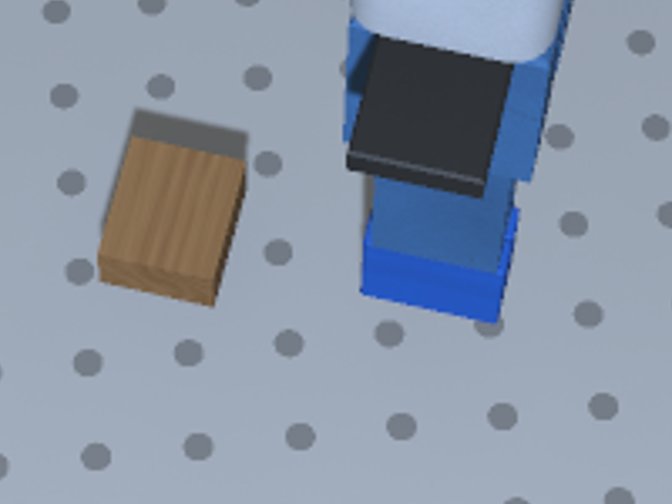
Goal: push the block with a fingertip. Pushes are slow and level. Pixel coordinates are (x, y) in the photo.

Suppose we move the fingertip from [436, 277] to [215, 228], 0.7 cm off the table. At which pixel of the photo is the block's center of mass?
[172, 221]

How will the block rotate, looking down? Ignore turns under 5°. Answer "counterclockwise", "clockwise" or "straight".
straight
